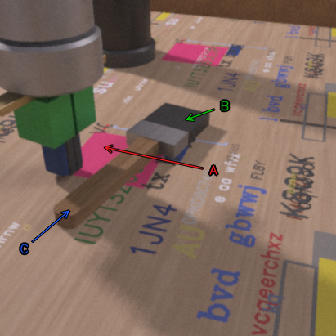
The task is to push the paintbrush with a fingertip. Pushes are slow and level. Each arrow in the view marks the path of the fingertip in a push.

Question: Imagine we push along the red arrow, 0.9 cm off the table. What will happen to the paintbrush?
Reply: It slides, and turns clockwise by about 30° (seen from above).
